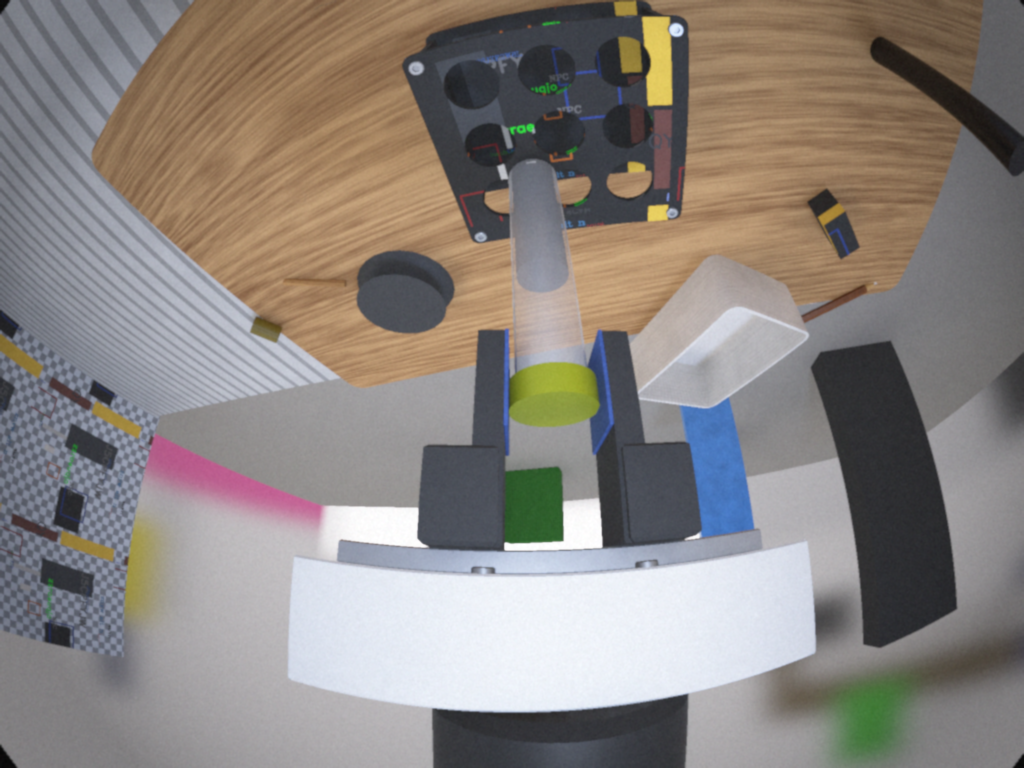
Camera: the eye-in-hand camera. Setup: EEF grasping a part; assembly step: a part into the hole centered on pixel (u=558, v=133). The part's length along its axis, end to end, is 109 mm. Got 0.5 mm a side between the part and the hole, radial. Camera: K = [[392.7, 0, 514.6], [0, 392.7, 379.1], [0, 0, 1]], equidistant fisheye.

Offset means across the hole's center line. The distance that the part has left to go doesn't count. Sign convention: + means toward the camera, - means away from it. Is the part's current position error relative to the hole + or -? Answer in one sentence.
The error is -.

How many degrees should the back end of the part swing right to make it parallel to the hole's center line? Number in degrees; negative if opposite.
-1

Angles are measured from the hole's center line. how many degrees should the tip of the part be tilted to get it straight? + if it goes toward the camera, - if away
-2°

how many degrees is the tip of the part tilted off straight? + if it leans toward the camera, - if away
+2°

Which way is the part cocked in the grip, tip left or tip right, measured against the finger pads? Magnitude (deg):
left, 2°

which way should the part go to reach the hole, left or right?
right

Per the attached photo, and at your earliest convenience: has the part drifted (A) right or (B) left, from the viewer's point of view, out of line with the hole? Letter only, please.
B

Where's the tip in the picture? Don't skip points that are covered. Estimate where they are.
(532, 177)

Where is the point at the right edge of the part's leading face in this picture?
(553, 175)

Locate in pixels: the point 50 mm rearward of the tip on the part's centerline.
(540, 255)

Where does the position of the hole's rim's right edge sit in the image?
(585, 131)

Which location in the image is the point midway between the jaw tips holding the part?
(550, 352)

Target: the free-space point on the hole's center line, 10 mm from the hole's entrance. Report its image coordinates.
(561, 143)

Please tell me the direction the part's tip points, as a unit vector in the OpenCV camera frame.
[-0.03, -0.89, 0.46]

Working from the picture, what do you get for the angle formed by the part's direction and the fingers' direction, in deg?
3°

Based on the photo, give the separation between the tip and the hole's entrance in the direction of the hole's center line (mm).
1.9 mm

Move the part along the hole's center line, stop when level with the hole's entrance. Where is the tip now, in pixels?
(532, 175)

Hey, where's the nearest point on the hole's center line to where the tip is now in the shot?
(559, 135)

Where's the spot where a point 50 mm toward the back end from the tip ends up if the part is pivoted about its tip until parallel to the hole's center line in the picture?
(536, 251)
